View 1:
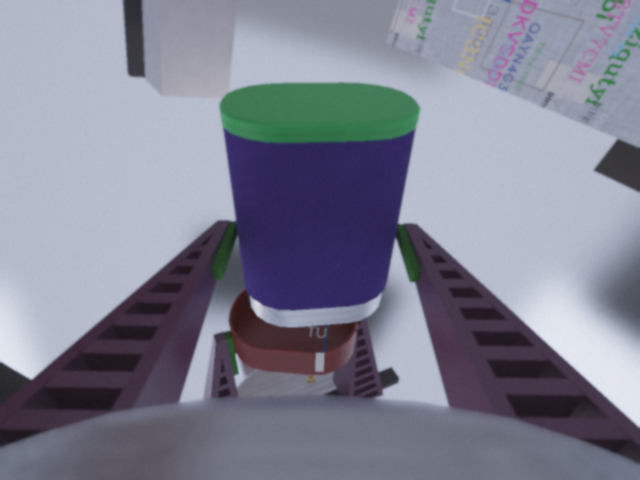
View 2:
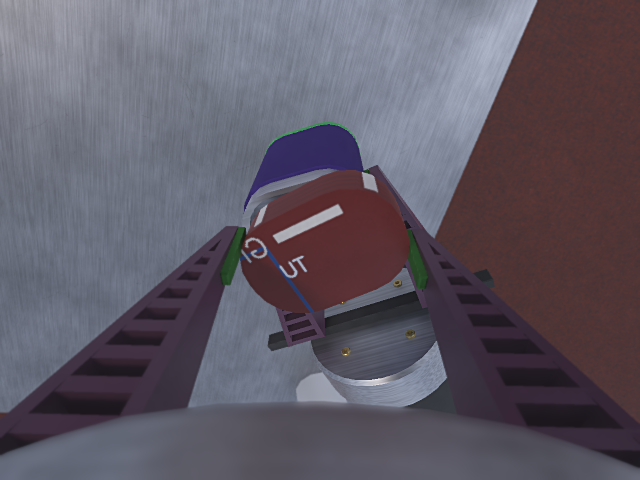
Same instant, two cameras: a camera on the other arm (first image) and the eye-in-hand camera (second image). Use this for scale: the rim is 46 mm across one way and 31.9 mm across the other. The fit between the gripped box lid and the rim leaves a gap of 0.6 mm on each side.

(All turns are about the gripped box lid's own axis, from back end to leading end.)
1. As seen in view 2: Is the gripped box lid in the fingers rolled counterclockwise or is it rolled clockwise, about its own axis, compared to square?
counterclockwise
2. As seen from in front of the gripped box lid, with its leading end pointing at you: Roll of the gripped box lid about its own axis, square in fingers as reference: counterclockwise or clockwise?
clockwise
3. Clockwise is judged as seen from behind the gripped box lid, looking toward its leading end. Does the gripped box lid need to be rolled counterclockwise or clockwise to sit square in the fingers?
clockwise
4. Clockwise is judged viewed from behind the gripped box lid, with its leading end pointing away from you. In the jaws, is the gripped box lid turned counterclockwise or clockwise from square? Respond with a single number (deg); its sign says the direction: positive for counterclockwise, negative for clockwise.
+29
